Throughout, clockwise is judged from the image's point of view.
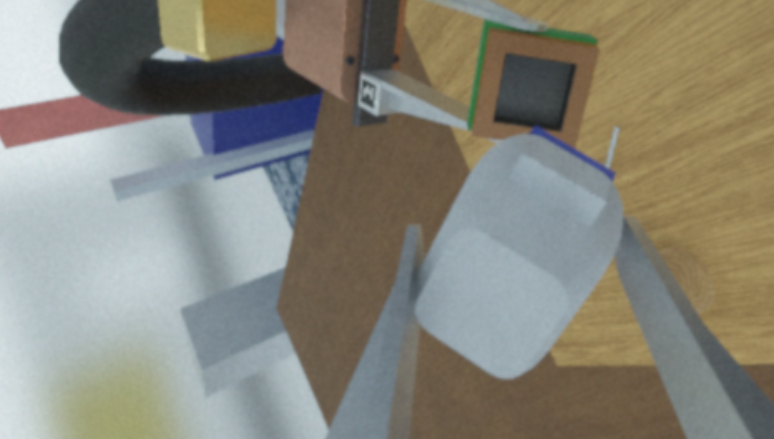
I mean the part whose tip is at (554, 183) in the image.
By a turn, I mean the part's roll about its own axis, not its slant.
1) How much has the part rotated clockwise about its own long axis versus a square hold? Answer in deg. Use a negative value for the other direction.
29
